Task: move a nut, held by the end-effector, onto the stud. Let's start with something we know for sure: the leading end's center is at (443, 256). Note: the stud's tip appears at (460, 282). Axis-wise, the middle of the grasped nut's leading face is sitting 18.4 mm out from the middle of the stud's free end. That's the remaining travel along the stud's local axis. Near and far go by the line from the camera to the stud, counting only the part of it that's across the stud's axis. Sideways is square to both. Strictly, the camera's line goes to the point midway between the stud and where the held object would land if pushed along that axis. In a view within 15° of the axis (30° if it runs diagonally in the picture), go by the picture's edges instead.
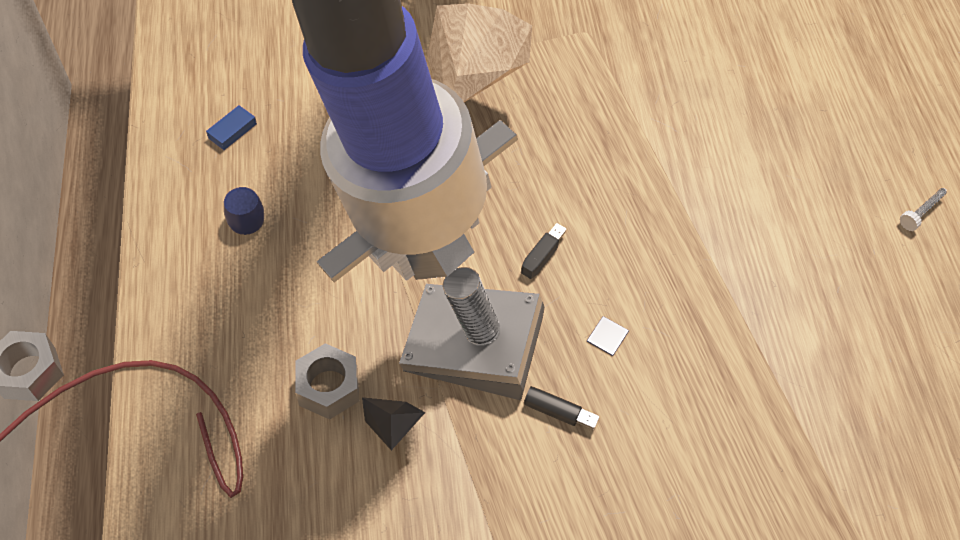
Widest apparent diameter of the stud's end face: 36 px
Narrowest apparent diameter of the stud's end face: 28 px
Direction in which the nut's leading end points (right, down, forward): [0.41, 0.73, 0.55]
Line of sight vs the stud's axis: 38 degrees
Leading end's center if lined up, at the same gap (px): (452, 264)
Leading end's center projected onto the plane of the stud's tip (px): (451, 273)

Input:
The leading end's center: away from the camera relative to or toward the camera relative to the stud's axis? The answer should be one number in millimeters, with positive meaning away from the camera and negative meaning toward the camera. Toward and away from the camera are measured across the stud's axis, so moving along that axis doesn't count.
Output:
8.8

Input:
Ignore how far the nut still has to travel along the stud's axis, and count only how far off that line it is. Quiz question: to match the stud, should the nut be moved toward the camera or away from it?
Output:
Toward it

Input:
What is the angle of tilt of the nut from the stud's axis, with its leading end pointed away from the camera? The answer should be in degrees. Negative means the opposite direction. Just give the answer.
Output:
-19

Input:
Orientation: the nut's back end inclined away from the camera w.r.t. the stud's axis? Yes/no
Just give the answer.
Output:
Yes

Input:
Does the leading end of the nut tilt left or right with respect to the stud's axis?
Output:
Right

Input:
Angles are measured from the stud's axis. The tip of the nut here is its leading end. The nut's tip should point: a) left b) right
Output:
a

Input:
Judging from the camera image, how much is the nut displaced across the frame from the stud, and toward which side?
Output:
3.2 mm toward the left

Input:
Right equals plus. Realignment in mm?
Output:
3.2 mm
